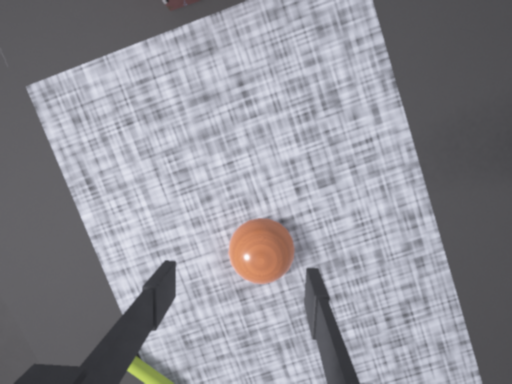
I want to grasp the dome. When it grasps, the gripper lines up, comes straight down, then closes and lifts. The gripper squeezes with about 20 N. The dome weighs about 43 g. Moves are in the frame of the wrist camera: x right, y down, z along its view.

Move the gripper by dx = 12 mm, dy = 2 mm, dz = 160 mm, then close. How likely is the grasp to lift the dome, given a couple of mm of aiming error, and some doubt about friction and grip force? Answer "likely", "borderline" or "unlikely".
borderline

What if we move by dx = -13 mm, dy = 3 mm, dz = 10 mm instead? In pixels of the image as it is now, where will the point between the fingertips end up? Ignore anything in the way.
(216, 283)

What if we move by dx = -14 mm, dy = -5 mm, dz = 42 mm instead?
(221, 256)

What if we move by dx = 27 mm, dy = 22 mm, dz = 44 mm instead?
(287, 299)

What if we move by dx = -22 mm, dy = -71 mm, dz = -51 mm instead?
(170, 117)
